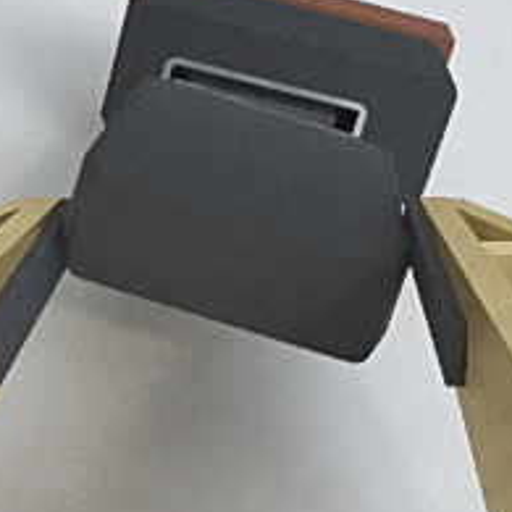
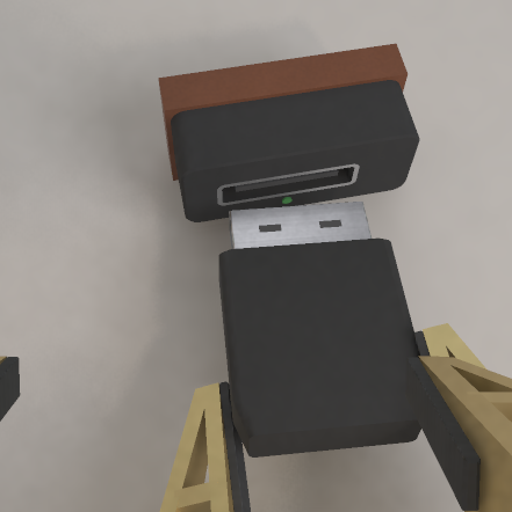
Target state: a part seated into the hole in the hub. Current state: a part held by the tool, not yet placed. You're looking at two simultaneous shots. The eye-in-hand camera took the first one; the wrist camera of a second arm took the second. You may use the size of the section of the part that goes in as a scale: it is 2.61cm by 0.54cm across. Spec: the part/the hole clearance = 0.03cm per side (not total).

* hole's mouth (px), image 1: [261, 106]
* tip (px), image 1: [261, 126]
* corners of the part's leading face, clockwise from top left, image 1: [172, 77], [362, 137], [349, 174], [161, 115]
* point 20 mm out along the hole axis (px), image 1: [260, 175]
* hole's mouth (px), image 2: [288, 184]
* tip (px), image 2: [295, 213]
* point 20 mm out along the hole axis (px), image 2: [311, 274]
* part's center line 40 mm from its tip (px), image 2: [329, 406]
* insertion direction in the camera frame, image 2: [-0.20, -0.84, 0.50]
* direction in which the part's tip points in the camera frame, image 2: [-0.11, -0.77, 0.62]
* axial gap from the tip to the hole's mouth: 6.7 mm
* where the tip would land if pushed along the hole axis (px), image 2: [288, 184]
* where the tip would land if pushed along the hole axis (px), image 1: [262, 105]
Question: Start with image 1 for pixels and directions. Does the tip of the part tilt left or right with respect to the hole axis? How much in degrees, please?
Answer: right, 3°
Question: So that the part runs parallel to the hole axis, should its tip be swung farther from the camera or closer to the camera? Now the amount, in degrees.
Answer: closer, 9°
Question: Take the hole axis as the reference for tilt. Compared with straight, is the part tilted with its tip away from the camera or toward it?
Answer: It's tilted with its tip away from the camera.
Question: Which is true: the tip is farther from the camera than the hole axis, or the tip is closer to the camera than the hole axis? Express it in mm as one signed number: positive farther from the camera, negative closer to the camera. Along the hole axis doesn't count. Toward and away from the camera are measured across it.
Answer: -0.2
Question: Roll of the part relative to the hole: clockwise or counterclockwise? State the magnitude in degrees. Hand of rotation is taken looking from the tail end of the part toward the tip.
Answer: clockwise, 2°
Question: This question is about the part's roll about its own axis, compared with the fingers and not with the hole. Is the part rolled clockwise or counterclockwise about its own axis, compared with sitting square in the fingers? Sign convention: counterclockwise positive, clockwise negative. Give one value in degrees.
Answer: -18
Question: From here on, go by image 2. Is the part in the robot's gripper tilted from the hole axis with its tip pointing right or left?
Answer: right
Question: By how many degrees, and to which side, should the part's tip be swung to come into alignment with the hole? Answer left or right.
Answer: 4 degrees, left
